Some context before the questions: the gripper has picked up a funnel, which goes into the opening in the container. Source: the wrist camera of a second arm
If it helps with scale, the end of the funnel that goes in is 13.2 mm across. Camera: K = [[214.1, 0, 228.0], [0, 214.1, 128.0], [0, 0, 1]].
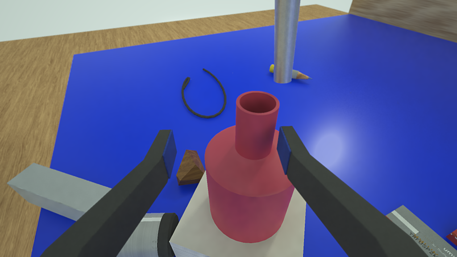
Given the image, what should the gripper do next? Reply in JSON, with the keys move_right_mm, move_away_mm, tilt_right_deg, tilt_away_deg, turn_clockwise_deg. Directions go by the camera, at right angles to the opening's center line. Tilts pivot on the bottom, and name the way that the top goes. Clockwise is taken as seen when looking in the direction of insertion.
{"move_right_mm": -12.6, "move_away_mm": -20.7, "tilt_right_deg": 6, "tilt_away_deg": -7, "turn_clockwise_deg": 0}
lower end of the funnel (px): (282, 80)
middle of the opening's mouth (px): (257, 102)
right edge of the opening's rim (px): (276, 104)
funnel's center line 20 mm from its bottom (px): (284, 46)
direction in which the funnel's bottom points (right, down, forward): [0.07, 0.84, 0.53]
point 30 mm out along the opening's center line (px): (263, 49)
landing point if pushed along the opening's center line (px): (281, 86)
